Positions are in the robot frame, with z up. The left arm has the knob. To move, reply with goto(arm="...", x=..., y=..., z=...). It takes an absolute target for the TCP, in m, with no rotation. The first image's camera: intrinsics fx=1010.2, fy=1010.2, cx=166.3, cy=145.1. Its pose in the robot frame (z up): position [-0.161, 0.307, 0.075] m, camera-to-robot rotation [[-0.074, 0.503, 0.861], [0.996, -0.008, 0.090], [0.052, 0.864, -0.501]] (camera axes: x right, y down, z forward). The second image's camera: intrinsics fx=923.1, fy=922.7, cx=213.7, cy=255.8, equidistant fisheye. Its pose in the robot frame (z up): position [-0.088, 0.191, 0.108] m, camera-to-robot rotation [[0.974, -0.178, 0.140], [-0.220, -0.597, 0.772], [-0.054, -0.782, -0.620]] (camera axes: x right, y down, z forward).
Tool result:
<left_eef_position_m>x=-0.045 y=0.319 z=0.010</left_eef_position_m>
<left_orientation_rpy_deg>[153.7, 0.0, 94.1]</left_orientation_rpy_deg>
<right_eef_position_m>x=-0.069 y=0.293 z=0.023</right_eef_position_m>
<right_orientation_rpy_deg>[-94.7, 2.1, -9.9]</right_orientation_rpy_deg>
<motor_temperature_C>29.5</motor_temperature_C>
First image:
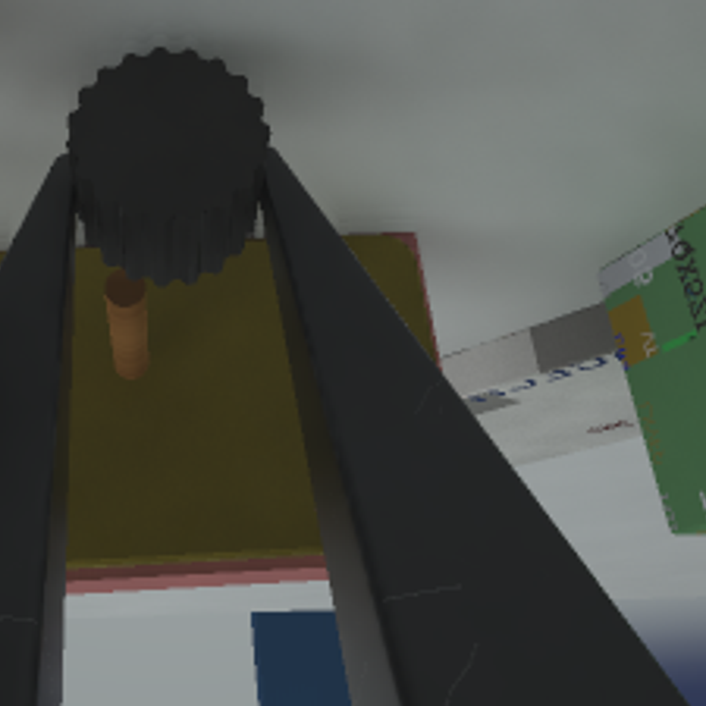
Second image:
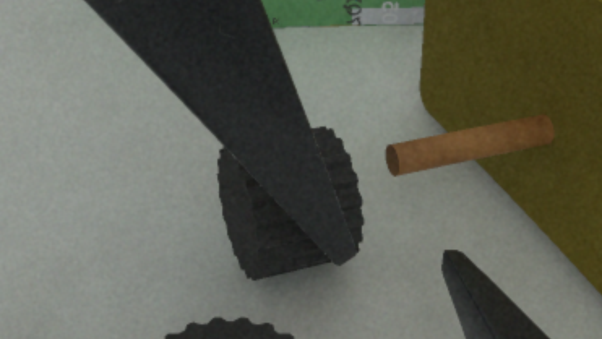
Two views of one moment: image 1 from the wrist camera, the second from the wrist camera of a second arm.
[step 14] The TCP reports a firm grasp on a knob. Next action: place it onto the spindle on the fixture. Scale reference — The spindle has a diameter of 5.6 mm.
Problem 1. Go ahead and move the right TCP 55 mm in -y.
goto(arm="right", x=-0.069, y=0.238, z=0.023)
